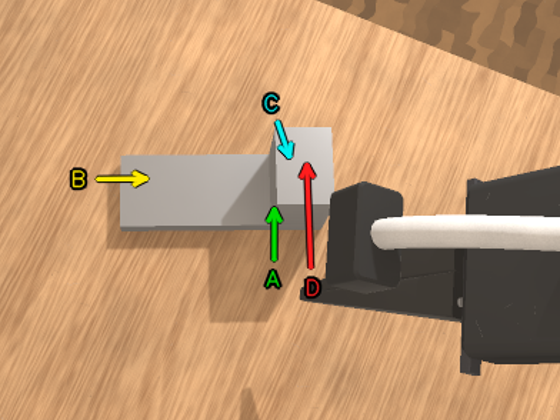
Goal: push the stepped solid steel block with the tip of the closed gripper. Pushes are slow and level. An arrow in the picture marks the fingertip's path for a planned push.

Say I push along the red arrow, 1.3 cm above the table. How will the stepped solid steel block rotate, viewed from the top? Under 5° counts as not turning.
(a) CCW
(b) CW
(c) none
a
